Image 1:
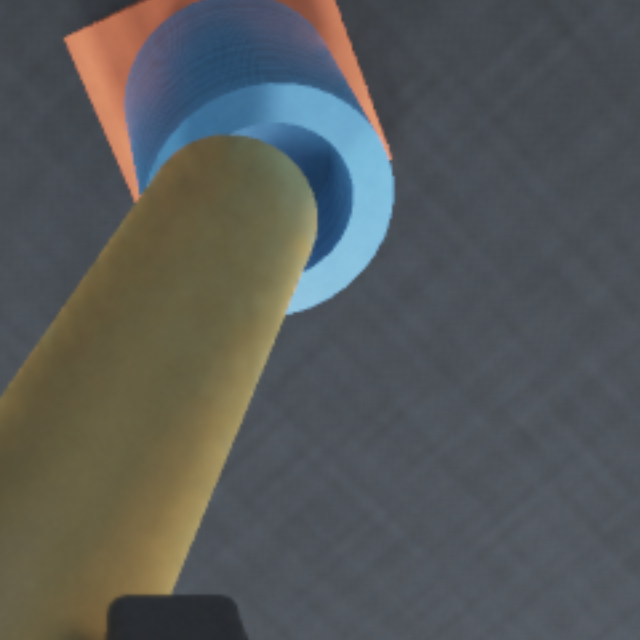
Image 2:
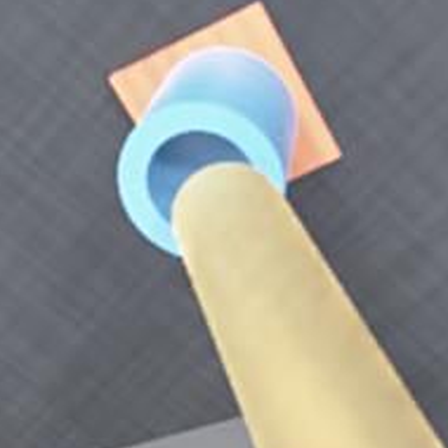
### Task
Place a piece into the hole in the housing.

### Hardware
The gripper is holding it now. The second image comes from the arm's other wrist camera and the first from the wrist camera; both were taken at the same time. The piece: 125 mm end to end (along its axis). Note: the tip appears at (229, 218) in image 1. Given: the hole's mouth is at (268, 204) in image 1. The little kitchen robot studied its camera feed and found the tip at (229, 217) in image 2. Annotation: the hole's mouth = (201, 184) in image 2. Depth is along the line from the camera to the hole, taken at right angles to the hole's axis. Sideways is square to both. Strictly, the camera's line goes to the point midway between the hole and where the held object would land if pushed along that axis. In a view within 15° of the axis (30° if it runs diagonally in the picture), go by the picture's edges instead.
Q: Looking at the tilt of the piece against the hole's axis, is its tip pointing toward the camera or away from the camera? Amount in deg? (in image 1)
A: Away, 7°
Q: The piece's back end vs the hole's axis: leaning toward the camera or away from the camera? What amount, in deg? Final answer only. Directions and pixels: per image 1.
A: Toward, 7°
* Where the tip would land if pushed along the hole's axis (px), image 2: (236, 195)
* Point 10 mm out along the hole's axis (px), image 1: (279, 235)
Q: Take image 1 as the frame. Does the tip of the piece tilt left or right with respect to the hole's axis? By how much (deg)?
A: Right, 15°
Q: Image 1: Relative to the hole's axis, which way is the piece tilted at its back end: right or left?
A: Left
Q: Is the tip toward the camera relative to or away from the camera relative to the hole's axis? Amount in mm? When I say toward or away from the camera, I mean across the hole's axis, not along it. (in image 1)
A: Toward, 4.2 mm
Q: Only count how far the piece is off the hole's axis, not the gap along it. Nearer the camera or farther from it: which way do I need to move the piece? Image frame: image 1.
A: Farther from it.
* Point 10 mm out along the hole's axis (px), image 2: (194, 204)
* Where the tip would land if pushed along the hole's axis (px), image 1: (219, 185)
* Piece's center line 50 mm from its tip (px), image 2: (296, 350)
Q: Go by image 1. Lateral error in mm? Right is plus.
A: -4.6 mm
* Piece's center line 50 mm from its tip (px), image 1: (127, 405)
